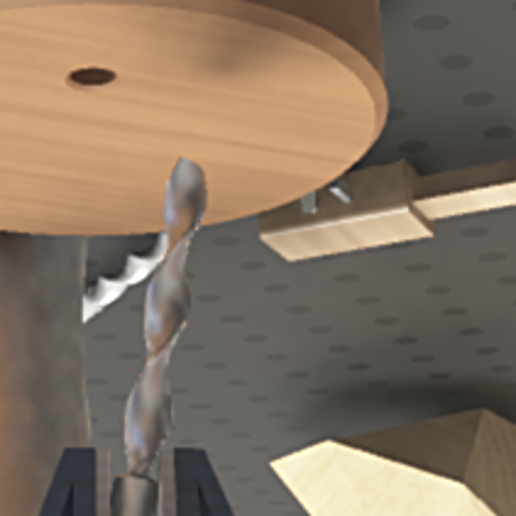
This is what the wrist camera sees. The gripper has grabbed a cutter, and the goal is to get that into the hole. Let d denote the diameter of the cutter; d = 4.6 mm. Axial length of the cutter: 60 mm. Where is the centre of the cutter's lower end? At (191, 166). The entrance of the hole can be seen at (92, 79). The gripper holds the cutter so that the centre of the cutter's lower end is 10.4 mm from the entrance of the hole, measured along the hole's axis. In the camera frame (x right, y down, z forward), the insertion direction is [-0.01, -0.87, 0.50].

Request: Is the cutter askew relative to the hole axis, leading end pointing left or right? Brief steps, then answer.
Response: Leading end at (191, 166)
30 mm back along its center line: (142, 450)
If it were straight, that would be at (200, 455)
The difference has a component of 58.0 px left
At about 10.33 px/mm, that's 58.0 / 10.33 = 5.6 mm
Its tail end leans asin(5.6 / 30) = 11° that way, so its leading end points right
Answer: Right
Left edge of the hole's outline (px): (69, 80)
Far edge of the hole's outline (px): (93, 89)
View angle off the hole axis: 65°
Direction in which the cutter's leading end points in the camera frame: [0.18, -0.85, 0.49]
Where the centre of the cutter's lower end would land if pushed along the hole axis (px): (188, 76)
